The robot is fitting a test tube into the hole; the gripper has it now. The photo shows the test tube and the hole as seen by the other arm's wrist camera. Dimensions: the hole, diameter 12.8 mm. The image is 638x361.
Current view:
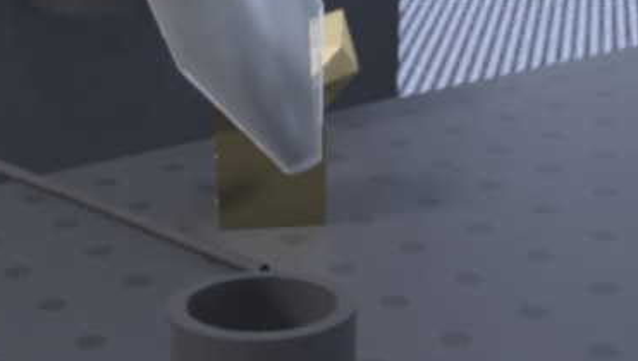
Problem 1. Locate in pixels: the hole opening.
(261, 302)
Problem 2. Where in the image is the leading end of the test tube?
(304, 165)
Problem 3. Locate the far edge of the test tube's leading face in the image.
(304, 161)
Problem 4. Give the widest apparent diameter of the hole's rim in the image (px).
152
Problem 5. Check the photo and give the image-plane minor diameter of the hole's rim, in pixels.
55
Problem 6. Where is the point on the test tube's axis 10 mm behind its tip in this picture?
(255, 48)
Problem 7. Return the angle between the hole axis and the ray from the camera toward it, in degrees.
69
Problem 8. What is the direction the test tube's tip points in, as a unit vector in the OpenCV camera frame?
[0.39, 0.83, 0.39]
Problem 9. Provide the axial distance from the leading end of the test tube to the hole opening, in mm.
10.8
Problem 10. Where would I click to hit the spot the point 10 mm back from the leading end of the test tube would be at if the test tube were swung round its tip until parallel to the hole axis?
(302, 38)
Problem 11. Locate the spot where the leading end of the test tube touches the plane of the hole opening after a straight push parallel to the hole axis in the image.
(306, 291)
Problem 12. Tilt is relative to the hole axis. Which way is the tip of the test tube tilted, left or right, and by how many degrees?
Right, 22 degrees
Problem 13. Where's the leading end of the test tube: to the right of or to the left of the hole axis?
right
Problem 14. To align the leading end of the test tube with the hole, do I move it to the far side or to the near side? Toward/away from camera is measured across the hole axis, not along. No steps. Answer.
near side
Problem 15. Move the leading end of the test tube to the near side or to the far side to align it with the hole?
near side
